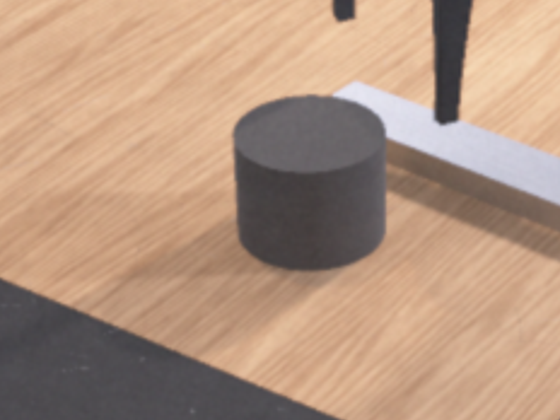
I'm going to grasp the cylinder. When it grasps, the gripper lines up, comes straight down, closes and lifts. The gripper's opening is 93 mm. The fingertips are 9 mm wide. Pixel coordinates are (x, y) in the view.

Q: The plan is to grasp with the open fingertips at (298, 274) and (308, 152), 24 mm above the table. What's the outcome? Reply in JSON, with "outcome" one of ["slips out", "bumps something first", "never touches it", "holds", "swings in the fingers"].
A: {"outcome": "bumps something first"}
